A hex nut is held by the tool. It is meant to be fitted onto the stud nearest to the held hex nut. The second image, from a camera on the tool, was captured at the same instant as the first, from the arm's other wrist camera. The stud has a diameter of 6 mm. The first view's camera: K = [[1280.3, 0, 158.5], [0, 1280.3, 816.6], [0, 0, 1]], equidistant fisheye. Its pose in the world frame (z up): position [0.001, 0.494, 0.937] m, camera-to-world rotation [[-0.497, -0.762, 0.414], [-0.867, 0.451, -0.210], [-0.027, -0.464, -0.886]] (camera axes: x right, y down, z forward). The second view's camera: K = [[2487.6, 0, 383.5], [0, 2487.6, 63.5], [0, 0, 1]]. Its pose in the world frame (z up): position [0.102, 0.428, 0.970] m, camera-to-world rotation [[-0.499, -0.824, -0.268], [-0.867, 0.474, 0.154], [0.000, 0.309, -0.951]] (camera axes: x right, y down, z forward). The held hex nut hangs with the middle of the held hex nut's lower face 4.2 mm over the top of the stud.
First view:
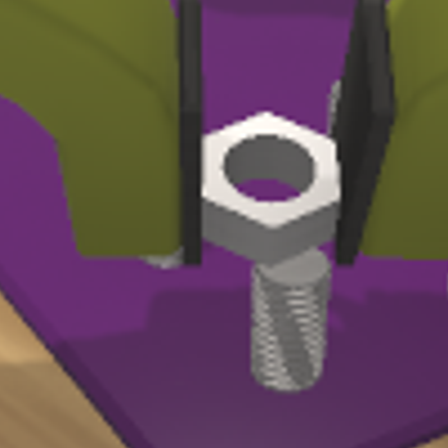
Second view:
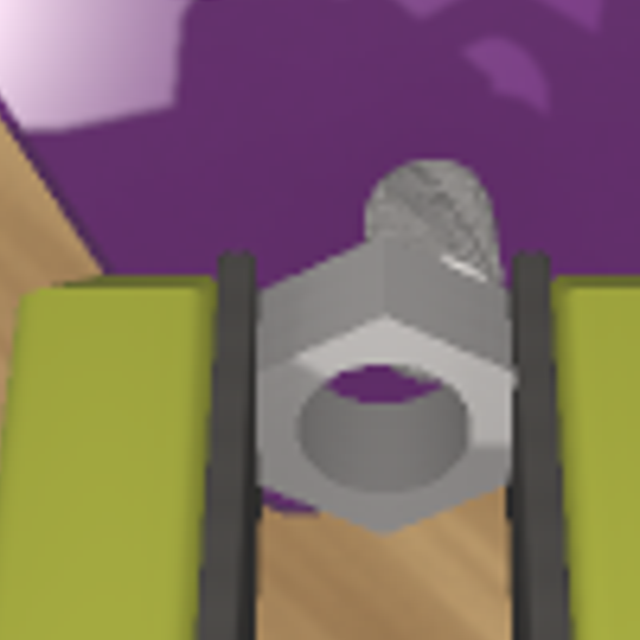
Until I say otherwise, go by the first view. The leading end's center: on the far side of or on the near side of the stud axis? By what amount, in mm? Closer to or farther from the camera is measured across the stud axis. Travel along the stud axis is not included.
0.7 mm to the far side
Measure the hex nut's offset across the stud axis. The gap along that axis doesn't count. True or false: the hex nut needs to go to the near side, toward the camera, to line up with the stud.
True
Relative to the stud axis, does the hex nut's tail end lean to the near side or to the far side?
Near side
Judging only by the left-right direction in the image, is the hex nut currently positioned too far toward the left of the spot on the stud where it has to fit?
Yes
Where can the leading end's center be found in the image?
x=265, y=211
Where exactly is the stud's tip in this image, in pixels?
x=292, y=262
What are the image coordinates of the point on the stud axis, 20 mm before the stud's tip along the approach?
x=305, y=32
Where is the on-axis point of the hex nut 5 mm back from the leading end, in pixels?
x=269, y=168
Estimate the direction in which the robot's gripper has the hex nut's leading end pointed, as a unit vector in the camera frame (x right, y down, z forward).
[0.02, 0.20, 0.98]
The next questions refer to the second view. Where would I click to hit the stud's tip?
x=434, y=319
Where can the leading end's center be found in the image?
x=383, y=341
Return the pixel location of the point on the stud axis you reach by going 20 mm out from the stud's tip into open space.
x=446, y=562
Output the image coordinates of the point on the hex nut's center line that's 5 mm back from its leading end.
x=384, y=428
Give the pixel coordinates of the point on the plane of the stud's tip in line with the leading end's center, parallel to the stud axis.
x=383, y=298
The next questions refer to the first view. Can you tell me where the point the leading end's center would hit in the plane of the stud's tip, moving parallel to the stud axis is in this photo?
x=264, y=255
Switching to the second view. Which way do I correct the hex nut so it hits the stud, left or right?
right
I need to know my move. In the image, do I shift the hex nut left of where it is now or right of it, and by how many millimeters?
Right of it, 2.1 mm
